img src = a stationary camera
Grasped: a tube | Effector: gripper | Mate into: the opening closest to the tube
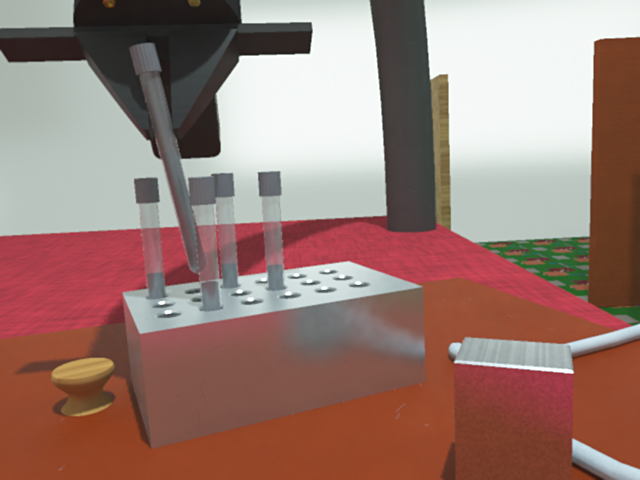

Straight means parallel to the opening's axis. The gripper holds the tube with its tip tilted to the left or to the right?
The tip is tilted to the right.

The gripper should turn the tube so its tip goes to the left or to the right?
So the tip goes to the left.
